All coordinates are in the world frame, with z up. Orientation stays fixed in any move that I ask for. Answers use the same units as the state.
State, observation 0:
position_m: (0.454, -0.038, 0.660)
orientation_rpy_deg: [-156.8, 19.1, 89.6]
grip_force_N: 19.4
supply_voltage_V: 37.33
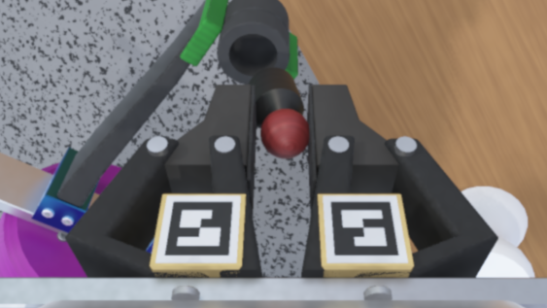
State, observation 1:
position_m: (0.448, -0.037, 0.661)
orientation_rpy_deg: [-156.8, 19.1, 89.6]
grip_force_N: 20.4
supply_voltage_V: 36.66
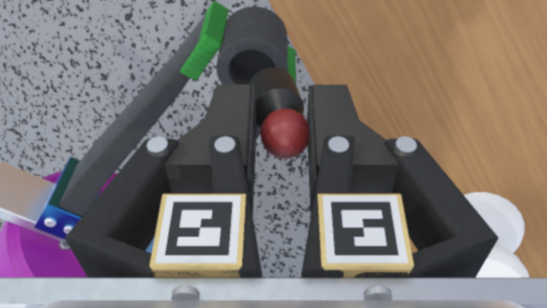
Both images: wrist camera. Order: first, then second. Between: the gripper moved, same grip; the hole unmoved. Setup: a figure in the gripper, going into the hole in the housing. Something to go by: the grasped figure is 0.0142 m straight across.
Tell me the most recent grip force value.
20.4 N
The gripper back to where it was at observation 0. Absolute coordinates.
(0.454, -0.038, 0.660)
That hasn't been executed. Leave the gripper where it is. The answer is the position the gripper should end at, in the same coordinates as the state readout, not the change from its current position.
(0.448, -0.037, 0.661)
